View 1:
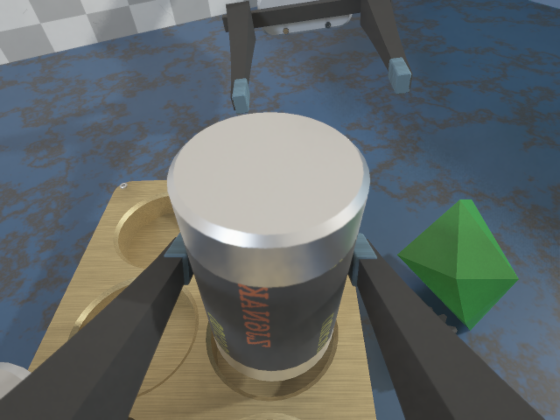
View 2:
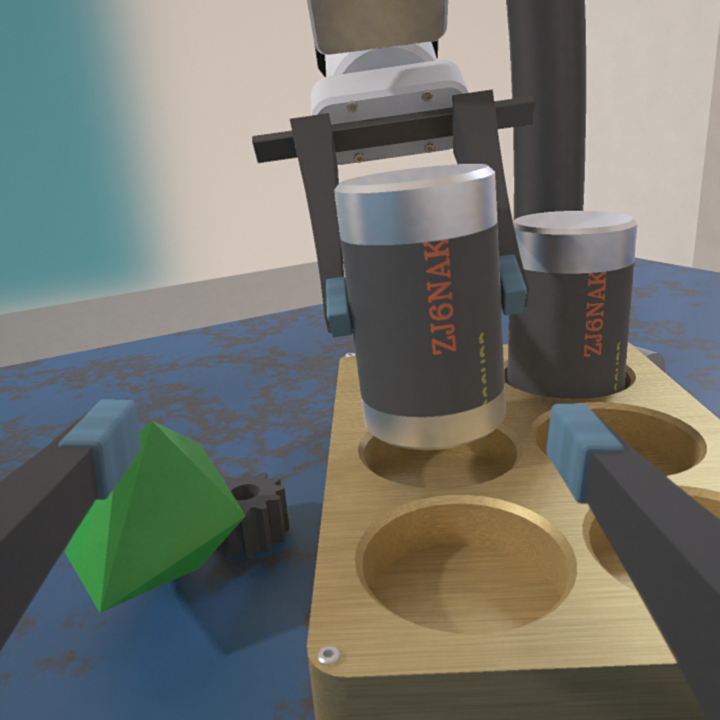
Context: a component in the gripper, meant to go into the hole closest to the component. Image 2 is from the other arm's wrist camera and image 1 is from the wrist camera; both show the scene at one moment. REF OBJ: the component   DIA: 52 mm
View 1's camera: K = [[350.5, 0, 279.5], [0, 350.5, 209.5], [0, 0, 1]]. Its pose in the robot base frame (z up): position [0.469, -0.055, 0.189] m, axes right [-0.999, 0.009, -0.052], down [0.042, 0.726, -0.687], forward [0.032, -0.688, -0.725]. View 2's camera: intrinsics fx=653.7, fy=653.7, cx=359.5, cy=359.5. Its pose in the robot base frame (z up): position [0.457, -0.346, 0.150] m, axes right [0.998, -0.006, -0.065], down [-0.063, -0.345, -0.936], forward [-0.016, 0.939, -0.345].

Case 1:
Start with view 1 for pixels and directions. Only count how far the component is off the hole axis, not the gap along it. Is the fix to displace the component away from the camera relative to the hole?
Yes
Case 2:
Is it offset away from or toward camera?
Toward
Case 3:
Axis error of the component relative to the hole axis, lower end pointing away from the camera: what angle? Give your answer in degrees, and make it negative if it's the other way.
+0.5
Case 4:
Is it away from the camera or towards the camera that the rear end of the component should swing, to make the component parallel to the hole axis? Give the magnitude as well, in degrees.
Away, 0.5 degrees
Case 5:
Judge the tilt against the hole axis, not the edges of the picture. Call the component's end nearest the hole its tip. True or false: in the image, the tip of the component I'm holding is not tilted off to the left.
False
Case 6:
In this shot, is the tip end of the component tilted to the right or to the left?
It's tilted to the left.
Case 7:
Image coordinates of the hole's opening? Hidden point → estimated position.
(271, 328)
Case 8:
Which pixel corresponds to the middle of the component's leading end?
(273, 320)
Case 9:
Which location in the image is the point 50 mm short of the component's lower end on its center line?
(271, 251)
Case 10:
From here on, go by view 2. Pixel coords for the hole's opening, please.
(439, 445)
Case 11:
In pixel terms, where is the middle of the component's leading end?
(434, 418)
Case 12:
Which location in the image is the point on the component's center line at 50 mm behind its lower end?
(422, 287)
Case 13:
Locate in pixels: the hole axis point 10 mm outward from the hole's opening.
(438, 421)
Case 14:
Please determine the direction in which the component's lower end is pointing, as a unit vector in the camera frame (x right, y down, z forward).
[0.12, 0.93, 0.34]
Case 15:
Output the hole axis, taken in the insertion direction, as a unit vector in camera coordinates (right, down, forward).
[0.07, 0.94, 0.34]
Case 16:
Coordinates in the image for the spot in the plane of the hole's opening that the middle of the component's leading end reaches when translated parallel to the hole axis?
(435, 444)
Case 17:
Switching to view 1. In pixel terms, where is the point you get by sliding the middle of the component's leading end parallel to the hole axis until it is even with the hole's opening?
(274, 330)
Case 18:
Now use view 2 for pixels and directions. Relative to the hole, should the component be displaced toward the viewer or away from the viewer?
Toward the viewer
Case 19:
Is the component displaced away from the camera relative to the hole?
Yes
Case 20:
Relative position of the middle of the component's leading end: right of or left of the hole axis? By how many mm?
Left, 1.4 mm
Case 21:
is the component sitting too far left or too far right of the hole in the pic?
too far left
